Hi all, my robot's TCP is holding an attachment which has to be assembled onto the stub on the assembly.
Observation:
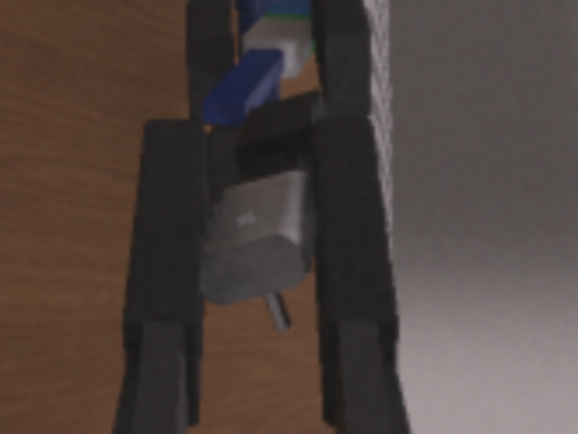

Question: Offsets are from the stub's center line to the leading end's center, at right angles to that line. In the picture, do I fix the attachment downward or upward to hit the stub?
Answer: Fix it upward in the picture.
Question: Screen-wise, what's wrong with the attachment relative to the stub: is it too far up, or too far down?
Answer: It's too far down on the screen.
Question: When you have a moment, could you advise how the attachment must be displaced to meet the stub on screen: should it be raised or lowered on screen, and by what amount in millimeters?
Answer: Raised, 0.9 mm
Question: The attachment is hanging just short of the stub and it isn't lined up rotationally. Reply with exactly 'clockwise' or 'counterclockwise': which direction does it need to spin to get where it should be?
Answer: clockwise
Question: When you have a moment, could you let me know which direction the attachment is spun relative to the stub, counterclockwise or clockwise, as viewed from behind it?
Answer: Counterclockwise
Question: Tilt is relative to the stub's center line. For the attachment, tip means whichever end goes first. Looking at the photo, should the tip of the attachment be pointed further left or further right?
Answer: It should be pointed further right.
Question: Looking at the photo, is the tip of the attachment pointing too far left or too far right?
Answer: It's pointing too far left.
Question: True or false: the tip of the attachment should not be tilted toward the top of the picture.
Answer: True
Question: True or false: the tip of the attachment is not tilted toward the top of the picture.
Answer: False
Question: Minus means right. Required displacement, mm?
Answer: 11.1 mm
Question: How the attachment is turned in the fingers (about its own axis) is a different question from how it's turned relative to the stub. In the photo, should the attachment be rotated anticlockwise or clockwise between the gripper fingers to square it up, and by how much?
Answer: It should be rotated 18.5° clockwise between the fingers.
